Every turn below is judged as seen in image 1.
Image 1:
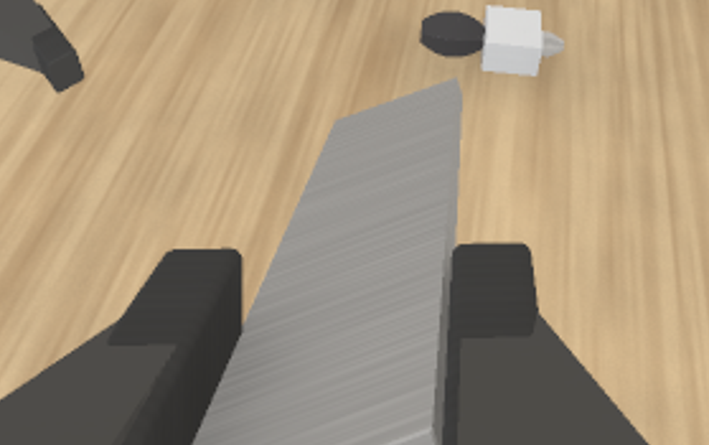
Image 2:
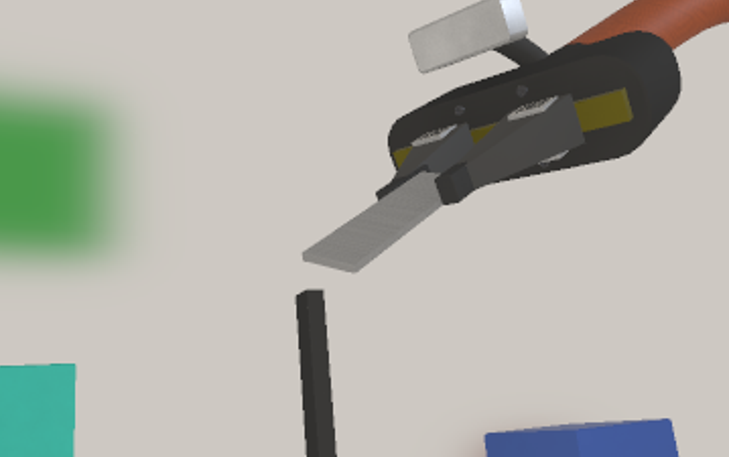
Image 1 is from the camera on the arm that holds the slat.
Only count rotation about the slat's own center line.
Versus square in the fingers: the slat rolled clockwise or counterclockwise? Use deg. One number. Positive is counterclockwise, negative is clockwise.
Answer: 18
